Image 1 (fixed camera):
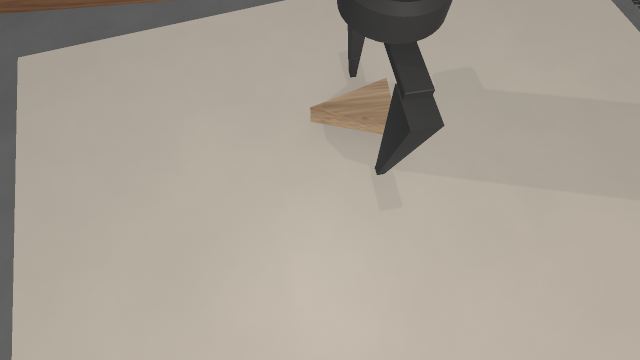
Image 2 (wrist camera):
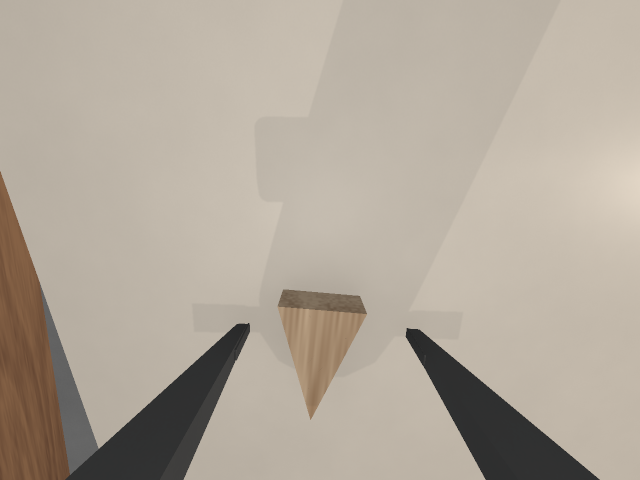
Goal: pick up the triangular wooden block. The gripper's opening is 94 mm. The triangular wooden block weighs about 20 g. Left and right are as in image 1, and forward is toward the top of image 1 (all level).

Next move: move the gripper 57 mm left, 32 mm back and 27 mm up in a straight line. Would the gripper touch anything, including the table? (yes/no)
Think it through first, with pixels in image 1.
Path of the gripper's tip: (364, 119) to (297, 135)
Height above the table: 4 mm to 31 mm
Nothing is in the way.
Answer: no
